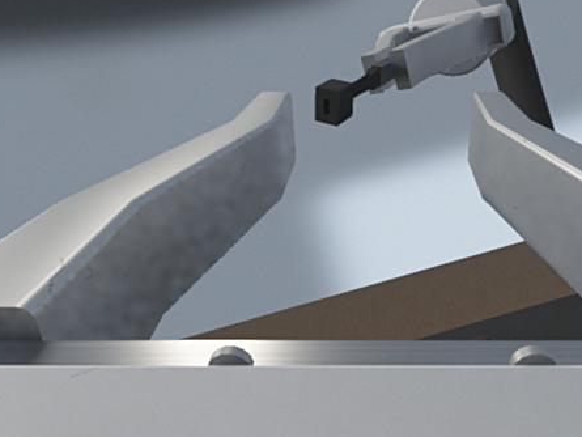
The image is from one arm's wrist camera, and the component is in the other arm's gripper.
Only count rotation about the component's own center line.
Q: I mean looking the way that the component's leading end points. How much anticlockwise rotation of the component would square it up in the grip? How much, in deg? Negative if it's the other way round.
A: -19.7

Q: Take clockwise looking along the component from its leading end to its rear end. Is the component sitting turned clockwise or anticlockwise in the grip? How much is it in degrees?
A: clockwise, 19.7°
